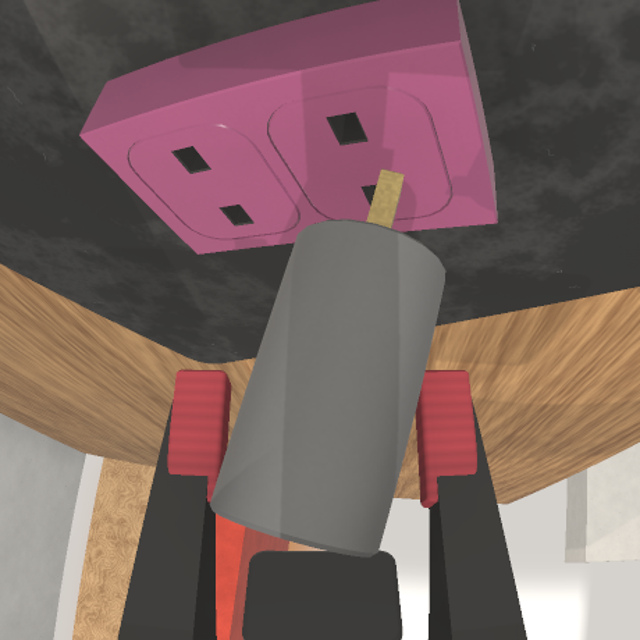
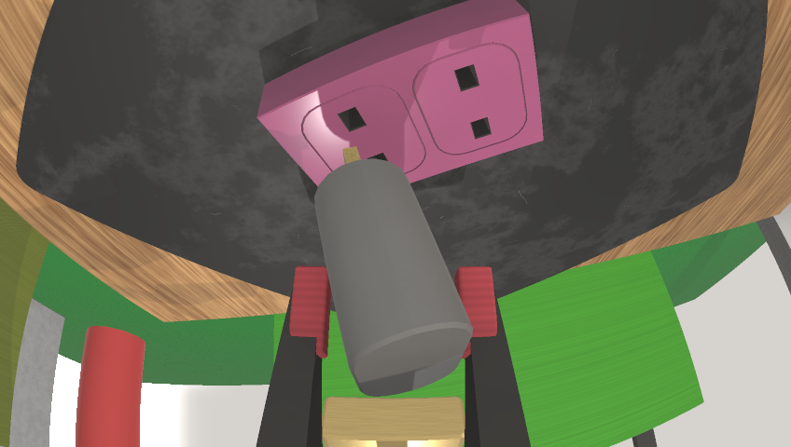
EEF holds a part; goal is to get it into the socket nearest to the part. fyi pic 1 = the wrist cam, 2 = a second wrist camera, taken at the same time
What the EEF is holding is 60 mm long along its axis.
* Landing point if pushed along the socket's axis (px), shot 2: (351, 150)
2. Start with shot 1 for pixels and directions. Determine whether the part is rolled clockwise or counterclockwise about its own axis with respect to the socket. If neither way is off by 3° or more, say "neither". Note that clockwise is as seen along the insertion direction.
Clockwise
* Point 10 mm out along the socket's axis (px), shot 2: (369, 164)
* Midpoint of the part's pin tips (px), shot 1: (386, 211)
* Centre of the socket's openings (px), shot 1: (364, 165)
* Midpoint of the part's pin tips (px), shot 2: (353, 182)
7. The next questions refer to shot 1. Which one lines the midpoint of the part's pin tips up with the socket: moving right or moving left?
Left
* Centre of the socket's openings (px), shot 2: (366, 142)
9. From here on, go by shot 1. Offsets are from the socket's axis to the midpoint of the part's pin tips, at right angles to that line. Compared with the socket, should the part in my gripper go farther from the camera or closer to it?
It should go farther from the camera.
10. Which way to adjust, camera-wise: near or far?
Far.
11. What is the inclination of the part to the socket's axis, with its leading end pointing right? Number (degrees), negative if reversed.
9.1
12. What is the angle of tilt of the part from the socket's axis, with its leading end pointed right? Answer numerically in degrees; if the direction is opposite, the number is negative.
9.1
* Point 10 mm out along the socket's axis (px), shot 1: (360, 202)
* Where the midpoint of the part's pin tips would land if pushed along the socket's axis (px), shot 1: (390, 157)
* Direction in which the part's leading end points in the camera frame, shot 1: [0.27, -0.90, 0.33]
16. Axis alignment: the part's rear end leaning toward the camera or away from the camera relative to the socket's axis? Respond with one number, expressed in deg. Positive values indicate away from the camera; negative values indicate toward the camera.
5.2
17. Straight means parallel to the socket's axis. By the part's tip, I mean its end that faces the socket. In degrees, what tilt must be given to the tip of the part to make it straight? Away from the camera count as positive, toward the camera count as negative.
+5.2°
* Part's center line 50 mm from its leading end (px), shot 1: (314, 472)
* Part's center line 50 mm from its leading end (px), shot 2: (399, 329)
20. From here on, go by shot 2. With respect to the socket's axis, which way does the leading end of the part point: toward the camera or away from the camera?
Away
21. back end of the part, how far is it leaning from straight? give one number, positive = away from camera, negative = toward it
-5.5°
